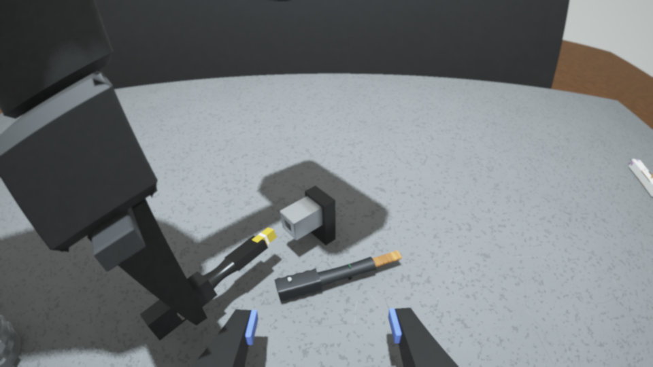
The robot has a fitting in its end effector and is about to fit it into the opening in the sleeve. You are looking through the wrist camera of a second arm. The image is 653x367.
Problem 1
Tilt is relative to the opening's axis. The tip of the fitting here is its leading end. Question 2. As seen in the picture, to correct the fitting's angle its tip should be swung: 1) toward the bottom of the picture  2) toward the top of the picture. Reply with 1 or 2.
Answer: 1

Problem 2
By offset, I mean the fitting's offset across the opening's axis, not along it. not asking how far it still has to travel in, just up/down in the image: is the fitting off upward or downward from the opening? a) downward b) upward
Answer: b

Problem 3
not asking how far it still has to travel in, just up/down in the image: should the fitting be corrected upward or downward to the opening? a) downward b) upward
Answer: a

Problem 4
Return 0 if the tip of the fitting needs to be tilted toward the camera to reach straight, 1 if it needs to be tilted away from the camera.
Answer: 0
